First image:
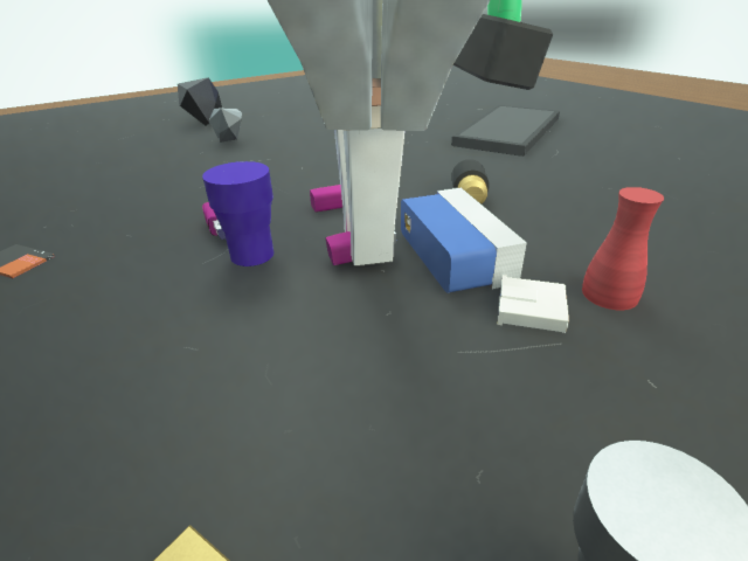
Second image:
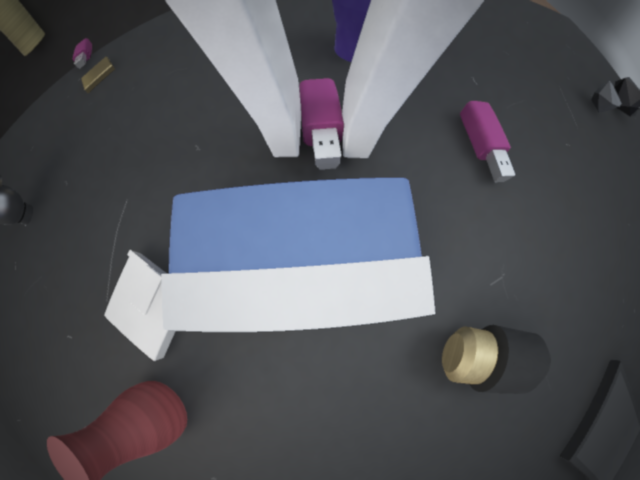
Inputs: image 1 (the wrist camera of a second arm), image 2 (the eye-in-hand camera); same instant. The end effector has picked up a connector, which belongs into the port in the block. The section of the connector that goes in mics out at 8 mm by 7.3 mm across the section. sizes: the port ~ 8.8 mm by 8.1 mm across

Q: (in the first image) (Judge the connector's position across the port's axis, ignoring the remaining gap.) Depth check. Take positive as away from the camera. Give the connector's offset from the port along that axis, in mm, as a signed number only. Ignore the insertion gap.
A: -8.6

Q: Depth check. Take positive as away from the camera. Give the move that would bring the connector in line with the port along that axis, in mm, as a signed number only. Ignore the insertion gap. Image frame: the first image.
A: +8.6

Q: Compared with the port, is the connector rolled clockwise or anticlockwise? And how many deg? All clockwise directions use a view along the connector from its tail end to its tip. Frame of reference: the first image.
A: Clockwise, 1 degree

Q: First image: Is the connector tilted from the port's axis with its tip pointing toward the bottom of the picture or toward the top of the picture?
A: Up

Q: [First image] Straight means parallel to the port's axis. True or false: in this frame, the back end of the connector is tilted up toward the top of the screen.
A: False

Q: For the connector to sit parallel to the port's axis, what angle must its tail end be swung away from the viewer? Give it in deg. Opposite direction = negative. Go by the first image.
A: 0
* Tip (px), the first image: (394, 235)
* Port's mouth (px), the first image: (407, 223)
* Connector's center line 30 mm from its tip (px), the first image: (340, 248)
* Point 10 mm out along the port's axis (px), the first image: (390, 225)
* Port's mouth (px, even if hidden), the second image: (364, 193)
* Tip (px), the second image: (328, 163)
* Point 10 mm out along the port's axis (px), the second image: (360, 165)
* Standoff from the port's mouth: 11.5 mm
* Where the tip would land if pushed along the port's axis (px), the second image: (331, 196)
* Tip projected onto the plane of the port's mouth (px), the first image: (414, 232)

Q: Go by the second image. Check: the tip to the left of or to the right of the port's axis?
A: Left

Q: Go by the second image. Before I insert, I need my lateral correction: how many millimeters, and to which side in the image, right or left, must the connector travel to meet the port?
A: 10.3 mm, right

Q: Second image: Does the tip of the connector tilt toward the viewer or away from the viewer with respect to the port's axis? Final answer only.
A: Toward
